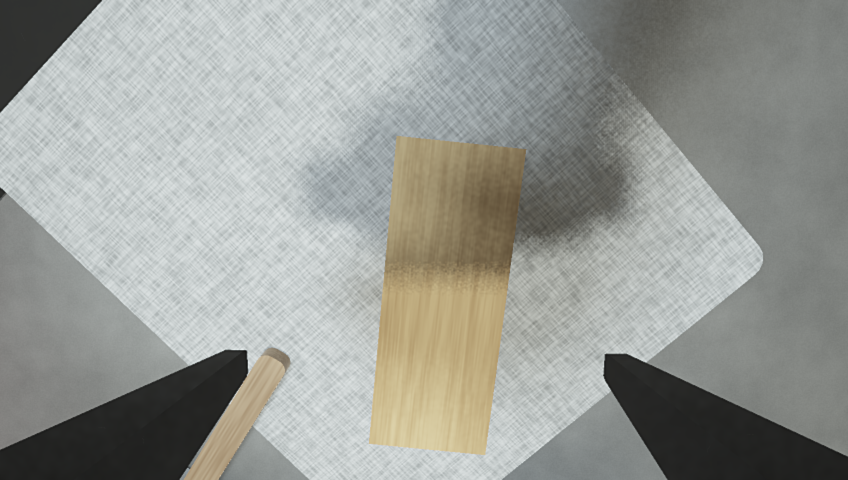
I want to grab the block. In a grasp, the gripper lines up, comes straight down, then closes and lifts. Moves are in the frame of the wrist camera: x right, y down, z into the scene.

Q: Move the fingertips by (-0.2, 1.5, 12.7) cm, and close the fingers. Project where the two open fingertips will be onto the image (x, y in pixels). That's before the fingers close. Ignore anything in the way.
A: (330, 330) and (512, 332)

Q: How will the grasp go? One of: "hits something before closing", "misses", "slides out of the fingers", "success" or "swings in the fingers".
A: success
